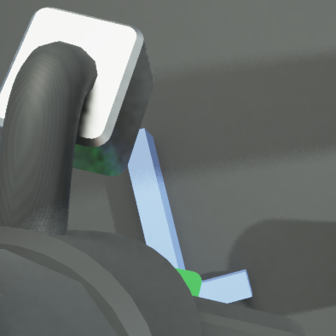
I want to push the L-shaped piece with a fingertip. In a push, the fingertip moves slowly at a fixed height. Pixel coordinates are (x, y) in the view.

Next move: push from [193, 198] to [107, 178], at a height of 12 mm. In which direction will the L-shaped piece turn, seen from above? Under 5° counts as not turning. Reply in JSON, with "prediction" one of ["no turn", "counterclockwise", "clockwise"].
{"prediction": "counterclockwise"}
